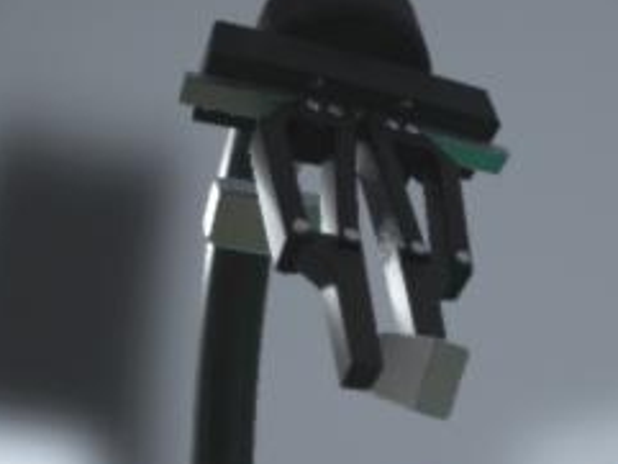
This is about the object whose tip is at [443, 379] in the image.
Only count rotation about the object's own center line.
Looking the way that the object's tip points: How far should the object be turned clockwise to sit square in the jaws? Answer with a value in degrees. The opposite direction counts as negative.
10
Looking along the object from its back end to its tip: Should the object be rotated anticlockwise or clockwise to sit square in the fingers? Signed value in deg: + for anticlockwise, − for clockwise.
-10
